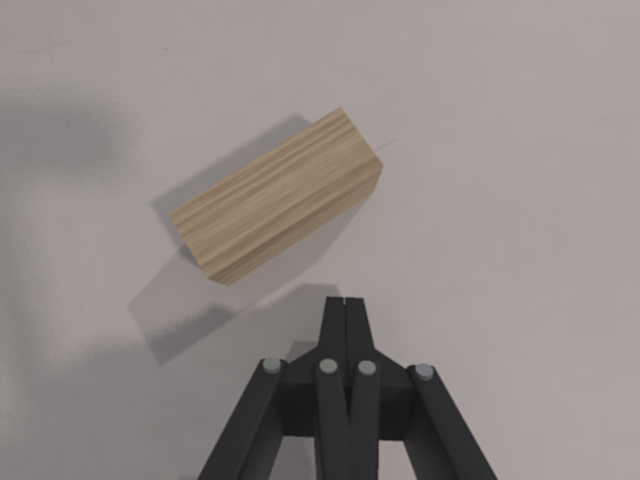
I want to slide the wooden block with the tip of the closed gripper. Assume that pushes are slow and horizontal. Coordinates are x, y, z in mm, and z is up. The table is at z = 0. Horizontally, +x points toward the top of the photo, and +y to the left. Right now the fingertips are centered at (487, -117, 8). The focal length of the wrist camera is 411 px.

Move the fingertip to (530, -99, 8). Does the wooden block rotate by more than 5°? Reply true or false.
true

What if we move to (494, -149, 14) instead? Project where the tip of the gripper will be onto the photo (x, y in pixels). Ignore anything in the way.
(438, 300)

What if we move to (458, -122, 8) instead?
(359, 407)
